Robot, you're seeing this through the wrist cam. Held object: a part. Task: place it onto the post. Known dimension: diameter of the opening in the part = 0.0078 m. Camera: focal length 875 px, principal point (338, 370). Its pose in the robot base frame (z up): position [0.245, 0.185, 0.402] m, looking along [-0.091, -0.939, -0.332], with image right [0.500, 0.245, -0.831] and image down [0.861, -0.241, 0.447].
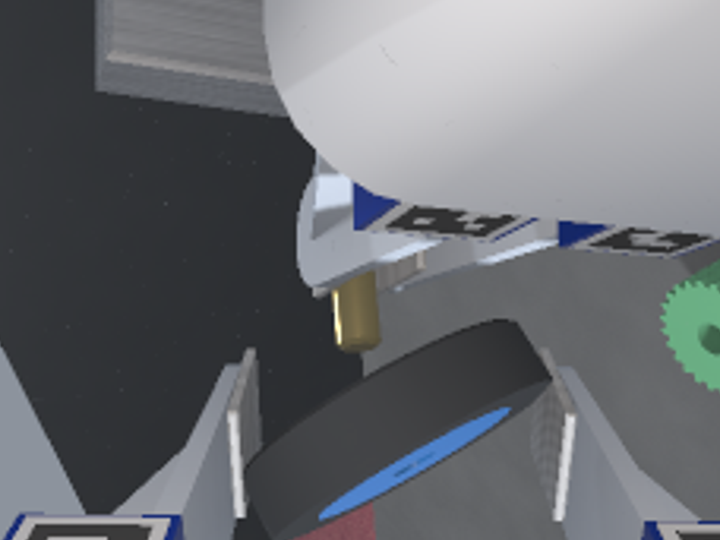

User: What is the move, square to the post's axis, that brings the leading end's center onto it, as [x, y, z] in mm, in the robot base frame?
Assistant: [-0.6, -3.6, 1.2]

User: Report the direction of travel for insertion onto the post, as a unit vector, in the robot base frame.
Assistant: [-0.90, 0.00, -0.44]

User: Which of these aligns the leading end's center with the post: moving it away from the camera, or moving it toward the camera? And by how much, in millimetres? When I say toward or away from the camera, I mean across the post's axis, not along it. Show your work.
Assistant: Leading end at (379, 403), post at (359, 348)
Gap along the axis ≈ 10.1 mm
Pushed straight on, it lands at (373, 341)
Its miss has a component of 4.8 px toward the camera
Scale that way ≈ 1.56 px/mm
Offset = 4.8 / 1.56 = 3.1 mm
Answer: 3.1 mm away

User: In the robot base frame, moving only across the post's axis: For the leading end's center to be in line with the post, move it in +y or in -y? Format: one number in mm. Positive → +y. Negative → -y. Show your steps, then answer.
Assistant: Move right ≈ -2.4 mm, along [0.42, 0.30, -0.86]
Move away from the camera ≈ 3.1 mm, along [0.13, -0.95, -0.27]
y: -2.4 × 0.3 + 3.1 × -0.95 = -3.7 mm
Answer: -3.7

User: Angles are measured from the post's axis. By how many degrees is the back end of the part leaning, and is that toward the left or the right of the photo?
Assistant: 24°, toward the right.

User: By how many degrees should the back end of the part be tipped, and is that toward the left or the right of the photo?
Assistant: 24°, toward the left.

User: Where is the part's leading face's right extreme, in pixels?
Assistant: (514, 328)

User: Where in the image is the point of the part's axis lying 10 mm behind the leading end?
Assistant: (411, 458)

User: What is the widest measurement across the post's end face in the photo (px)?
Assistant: 35

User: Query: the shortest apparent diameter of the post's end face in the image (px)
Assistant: 9

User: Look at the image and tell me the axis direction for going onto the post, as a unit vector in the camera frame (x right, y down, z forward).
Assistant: [-0.08, -0.97, 0.23]

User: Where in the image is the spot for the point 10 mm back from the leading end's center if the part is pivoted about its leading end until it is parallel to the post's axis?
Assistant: (385, 466)
